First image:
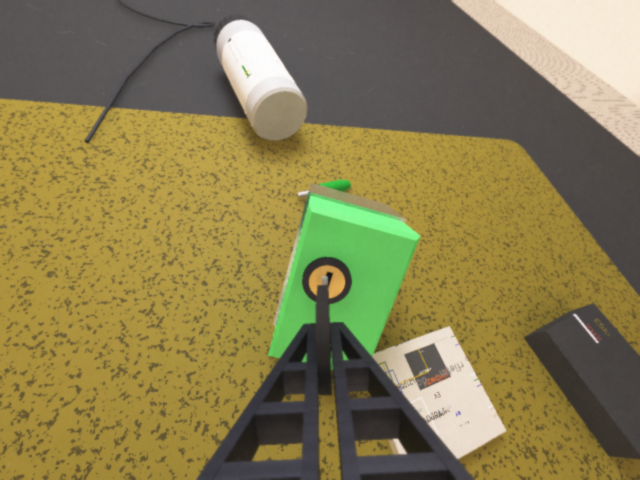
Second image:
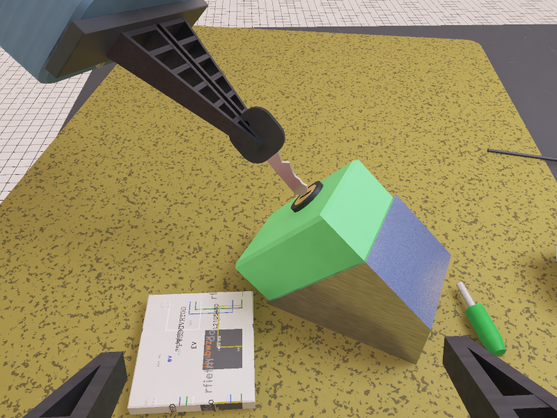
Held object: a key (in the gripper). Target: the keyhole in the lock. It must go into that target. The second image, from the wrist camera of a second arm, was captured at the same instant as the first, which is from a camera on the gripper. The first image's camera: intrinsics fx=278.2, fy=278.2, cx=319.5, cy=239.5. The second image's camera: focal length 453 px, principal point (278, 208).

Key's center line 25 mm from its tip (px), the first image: (324, 311)

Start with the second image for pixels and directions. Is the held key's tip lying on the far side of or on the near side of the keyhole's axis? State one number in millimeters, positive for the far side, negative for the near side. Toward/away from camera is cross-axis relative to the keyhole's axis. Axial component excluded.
0

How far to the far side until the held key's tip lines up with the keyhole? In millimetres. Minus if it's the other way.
0
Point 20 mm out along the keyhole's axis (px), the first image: (328, 307)
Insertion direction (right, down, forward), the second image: [0.69, 0.70, 0.19]
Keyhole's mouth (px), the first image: (326, 282)

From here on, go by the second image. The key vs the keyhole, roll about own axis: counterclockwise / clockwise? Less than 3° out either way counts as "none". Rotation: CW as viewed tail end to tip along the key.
Counterclockwise

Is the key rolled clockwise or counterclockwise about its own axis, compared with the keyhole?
Counterclockwise
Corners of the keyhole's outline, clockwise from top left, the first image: (327, 271), (333, 272), (326, 292), (320, 291)
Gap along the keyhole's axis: 0 mm
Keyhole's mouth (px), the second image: (305, 194)
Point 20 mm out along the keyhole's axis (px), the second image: (278, 166)
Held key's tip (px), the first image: (325, 281)
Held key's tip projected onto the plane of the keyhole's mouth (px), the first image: (325, 281)

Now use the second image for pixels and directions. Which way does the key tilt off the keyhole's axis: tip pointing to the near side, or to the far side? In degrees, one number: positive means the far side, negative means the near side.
-0.1
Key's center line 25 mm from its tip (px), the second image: (274, 156)
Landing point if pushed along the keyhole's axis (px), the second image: (306, 193)
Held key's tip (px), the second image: (305, 193)
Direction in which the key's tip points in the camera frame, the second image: [0.65, 0.74, 0.19]

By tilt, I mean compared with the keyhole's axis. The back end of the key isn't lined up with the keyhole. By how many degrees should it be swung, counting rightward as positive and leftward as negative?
-3.4°

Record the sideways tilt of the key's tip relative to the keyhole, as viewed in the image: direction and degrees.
Left, 3.4°

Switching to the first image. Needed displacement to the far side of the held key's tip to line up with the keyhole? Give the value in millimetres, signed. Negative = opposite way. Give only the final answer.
0
